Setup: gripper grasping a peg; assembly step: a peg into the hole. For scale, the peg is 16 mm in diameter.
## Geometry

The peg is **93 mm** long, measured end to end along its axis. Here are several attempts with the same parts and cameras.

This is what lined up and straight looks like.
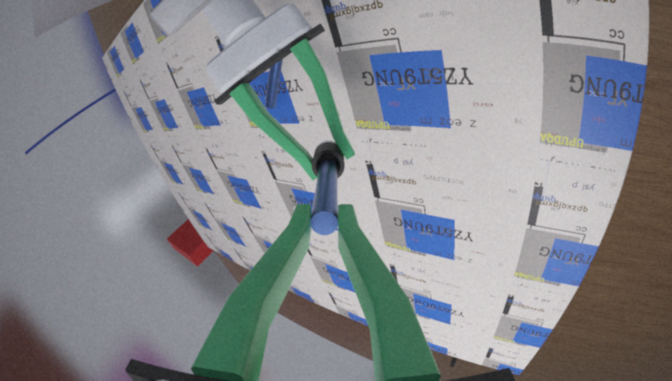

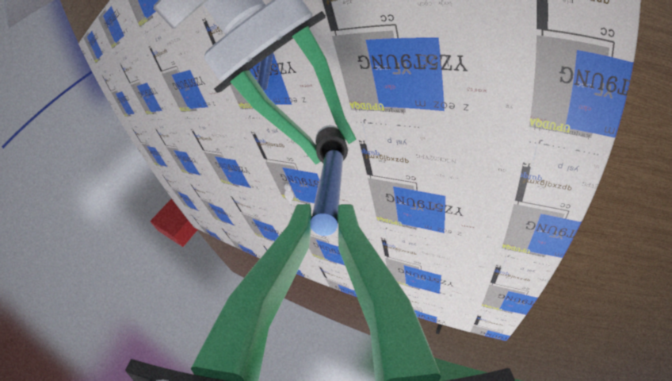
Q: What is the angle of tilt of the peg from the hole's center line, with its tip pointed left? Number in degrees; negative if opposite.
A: -7.9

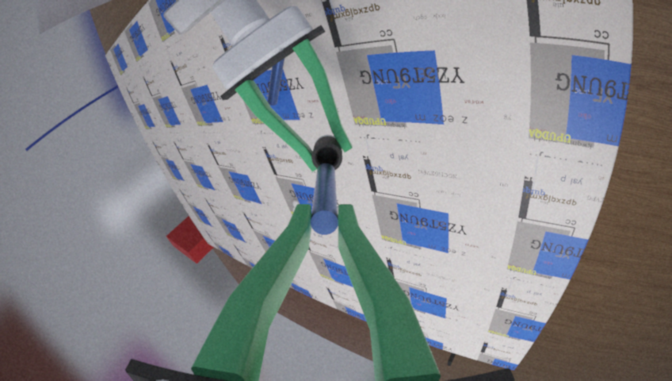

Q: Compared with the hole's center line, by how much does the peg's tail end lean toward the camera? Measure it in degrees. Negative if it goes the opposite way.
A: 2.4

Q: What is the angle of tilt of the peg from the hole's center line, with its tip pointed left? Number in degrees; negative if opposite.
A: 0.9

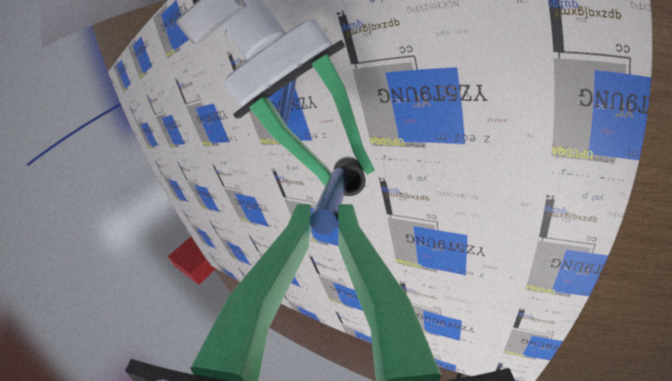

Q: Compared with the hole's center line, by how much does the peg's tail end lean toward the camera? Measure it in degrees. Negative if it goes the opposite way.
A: 2.0

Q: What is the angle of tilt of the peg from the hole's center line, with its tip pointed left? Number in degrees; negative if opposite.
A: -6.3

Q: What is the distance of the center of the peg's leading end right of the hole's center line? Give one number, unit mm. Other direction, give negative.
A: -8.5

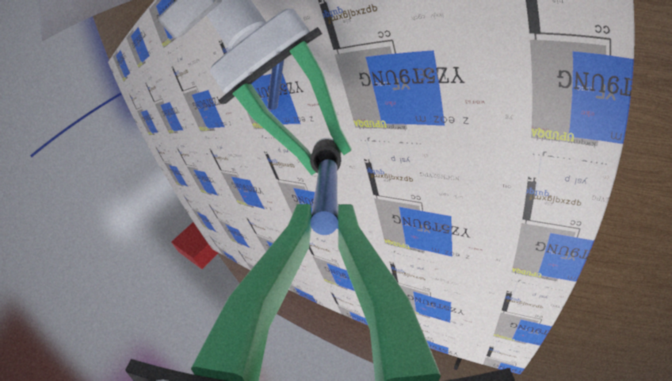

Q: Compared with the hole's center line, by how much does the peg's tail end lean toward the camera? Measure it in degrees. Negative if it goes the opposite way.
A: -0.8

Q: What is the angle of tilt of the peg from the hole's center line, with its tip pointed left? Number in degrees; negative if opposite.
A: 0.9

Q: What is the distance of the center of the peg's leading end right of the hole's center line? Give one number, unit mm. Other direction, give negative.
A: 3.0
